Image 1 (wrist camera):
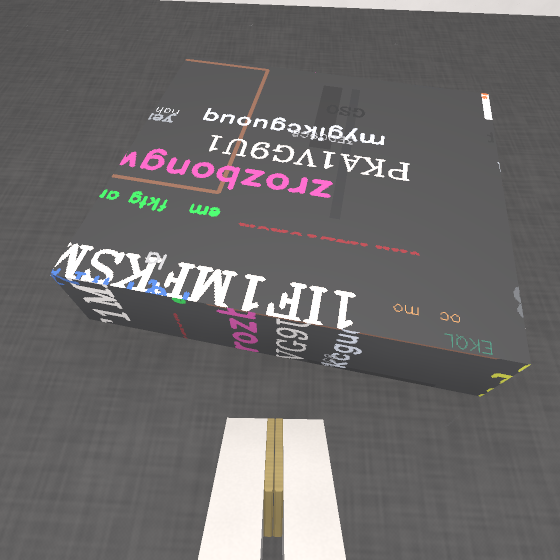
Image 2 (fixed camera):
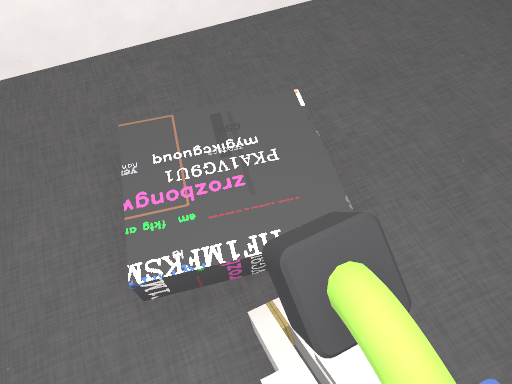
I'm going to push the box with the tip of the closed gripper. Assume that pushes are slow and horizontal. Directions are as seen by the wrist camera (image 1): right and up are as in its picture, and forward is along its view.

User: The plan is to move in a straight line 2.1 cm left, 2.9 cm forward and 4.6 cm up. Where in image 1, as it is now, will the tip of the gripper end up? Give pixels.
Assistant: (224, 295)

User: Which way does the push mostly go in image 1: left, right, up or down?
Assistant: up

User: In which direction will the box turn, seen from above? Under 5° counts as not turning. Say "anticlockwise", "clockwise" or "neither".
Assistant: clockwise
